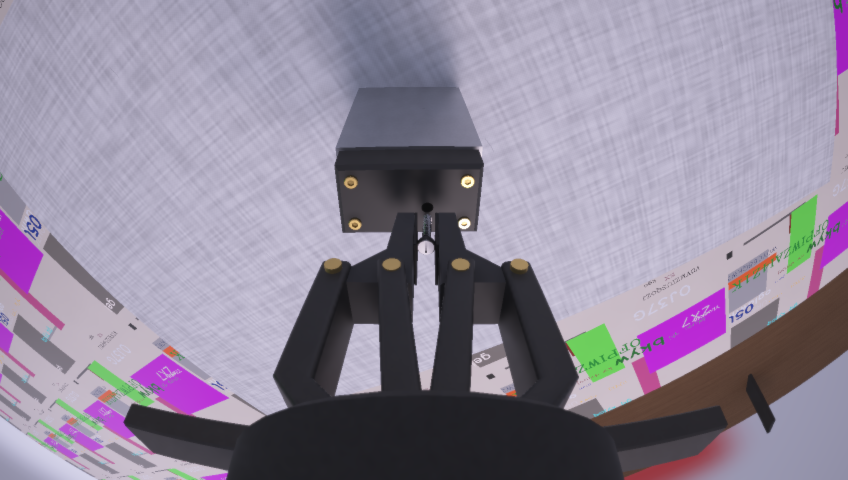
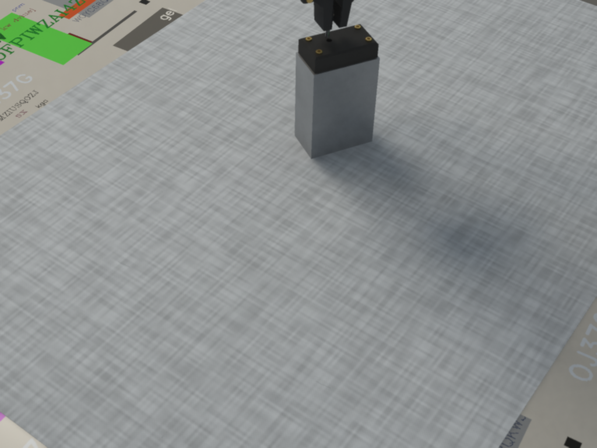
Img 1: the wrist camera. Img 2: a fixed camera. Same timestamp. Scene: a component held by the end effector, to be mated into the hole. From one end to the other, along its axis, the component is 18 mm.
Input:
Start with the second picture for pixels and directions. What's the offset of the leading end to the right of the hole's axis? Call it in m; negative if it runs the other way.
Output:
-0.0016
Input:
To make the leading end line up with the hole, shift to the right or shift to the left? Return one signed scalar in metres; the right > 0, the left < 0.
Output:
0.0016
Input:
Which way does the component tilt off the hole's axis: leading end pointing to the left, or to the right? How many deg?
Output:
left, 5 degrees
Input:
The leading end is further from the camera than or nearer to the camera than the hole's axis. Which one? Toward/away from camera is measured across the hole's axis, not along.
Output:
further
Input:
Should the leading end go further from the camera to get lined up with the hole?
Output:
no
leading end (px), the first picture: [427, 217]
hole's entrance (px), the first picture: [427, 207]
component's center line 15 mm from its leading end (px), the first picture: [426, 241]
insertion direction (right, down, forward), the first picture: [-0.03, -0.61, 0.79]
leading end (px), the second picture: [327, 36]
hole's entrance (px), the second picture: [329, 40]
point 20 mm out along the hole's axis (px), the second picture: [330, 15]
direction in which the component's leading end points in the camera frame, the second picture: [-0.10, 0.68, 0.73]
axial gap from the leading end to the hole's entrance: 0.0013 m
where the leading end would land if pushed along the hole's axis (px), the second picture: [327, 37]
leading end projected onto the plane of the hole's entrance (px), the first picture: [427, 215]
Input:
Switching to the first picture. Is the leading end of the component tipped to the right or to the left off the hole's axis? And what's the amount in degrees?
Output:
right, 3 degrees
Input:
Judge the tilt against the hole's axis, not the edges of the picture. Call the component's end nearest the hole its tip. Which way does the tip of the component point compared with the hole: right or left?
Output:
Right
